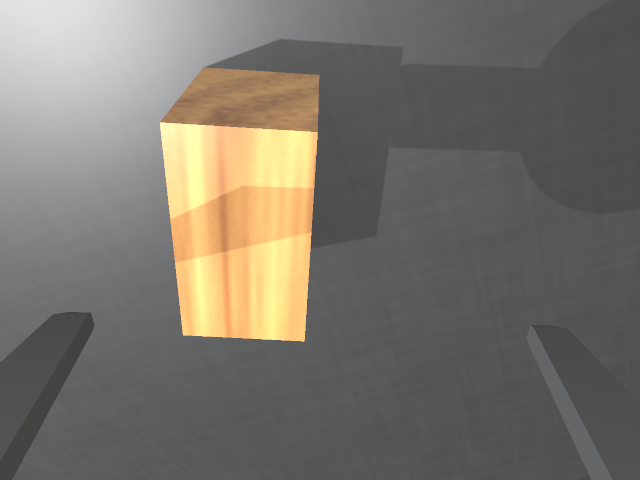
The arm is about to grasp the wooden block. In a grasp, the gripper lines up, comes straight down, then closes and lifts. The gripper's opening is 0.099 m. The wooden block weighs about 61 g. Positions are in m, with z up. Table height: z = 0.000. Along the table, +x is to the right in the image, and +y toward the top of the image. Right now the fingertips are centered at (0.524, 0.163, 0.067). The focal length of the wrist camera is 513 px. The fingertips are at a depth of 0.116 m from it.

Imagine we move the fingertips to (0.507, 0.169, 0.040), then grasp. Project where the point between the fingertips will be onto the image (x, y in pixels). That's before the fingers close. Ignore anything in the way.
(248, 236)

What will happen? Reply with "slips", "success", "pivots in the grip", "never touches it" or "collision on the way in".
success
